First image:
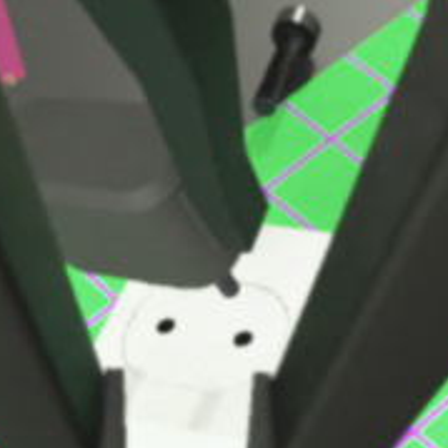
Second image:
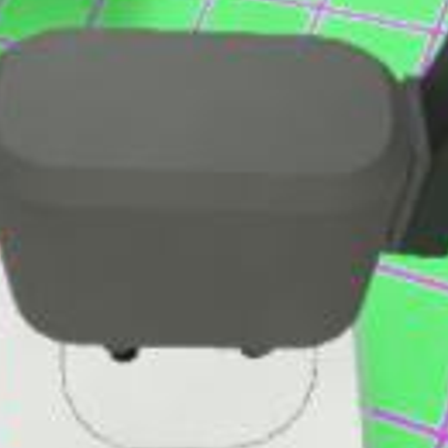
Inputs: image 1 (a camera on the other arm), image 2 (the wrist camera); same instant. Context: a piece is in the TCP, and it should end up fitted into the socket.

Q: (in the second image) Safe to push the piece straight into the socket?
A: Not yet. Swing the piece's tail end 2 deg left and 12 deg toward the bottom of the picture, pivoting on its tip. Twist it 2 deg counterclockwise, as seen from its tail end. Move the piece 2.9 mm toward the top of the picture. Then push it straight in.
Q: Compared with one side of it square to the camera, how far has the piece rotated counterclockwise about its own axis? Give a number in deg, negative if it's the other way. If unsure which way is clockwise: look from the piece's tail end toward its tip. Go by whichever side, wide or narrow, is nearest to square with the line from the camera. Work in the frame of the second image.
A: 0
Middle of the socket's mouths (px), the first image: (203, 332)
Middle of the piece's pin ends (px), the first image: (192, 284)
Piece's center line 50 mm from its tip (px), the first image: (83, 143)
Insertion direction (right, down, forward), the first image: [0.24, 0.51, 0.83]
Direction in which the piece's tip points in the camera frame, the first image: [0.34, 0.34, 0.88]
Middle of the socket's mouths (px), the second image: (189, 345)
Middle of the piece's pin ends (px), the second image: (188, 342)
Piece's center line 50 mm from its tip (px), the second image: (195, 97)
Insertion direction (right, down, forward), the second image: [-0.02, 0.42, 0.91]
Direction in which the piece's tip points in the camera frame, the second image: [-0.06, 0.59, 0.80]
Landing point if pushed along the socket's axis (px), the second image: (190, 365)
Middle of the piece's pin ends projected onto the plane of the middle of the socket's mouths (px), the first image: (208, 321)
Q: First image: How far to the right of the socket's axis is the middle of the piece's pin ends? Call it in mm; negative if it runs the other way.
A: 1.8
